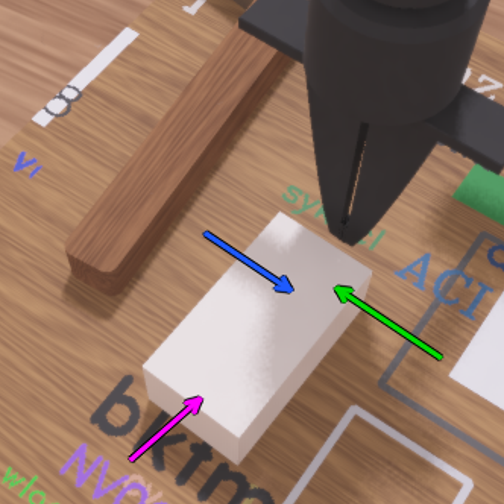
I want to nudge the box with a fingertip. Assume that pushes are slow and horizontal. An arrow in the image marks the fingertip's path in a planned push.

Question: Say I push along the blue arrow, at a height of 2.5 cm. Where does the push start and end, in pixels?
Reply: From (206, 233) to (289, 289)

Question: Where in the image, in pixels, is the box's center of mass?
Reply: (259, 335)

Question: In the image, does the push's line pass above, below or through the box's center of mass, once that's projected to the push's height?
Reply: Above it

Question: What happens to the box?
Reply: It slides, and turns clockwise by about 30° (seen from above).
